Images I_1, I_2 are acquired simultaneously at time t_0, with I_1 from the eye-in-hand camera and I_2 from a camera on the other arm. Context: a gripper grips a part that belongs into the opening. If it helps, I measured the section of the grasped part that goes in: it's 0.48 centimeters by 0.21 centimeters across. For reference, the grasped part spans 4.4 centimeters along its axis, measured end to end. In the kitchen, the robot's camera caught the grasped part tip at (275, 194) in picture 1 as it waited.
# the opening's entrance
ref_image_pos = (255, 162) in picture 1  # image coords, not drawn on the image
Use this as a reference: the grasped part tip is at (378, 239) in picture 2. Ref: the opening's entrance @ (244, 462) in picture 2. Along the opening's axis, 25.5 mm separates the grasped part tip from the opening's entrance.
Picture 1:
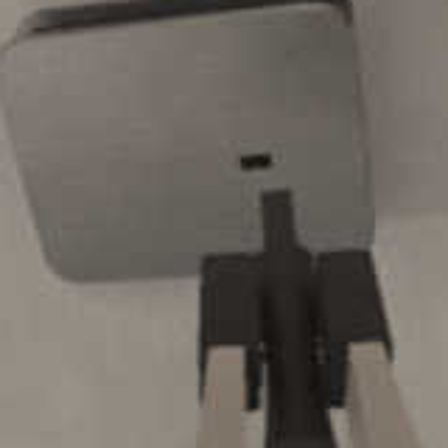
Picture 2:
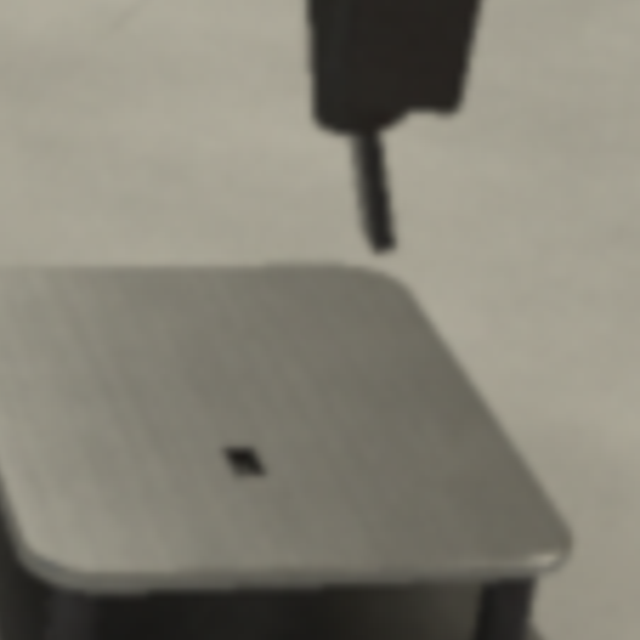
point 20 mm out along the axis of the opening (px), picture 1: (248, 223)
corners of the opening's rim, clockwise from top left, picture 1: (239, 156), (269, 154), (271, 167), (241, 170)
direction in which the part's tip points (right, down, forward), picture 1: [-0.03, -0.61, 0.79]
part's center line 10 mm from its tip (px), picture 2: (366, 143)
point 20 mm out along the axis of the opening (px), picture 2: (268, 269)
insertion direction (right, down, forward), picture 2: [-0.08, 0.86, 0.50]
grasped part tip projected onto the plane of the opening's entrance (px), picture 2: (342, 489)
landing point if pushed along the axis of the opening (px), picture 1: (281, 118)
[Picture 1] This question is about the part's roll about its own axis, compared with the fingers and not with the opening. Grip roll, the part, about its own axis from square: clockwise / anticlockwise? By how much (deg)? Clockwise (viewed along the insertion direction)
6.4° anticlockwise
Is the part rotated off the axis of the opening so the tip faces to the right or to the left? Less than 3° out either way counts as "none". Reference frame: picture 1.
left
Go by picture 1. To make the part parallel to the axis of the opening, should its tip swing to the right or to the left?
right
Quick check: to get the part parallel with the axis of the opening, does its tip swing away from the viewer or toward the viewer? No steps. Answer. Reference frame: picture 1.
away
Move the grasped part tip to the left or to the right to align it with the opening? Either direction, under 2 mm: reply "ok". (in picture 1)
left
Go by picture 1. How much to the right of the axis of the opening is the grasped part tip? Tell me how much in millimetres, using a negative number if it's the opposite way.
+3.8
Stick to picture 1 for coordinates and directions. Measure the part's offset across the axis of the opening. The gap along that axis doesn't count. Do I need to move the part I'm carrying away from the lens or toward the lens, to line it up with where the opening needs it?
I need to move it away from the lens.
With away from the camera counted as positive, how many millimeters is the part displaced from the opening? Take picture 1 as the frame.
-9.1 mm
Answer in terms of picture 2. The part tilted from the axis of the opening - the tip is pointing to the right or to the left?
right
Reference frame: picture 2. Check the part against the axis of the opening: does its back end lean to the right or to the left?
left
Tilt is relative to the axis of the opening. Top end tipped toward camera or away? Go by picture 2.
toward
